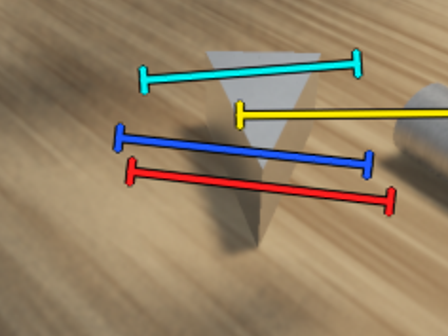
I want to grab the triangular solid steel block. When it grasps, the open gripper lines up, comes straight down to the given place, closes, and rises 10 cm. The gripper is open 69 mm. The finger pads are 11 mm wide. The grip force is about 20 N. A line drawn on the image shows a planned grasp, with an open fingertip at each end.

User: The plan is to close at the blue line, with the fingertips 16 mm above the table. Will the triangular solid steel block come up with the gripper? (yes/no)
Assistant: yes
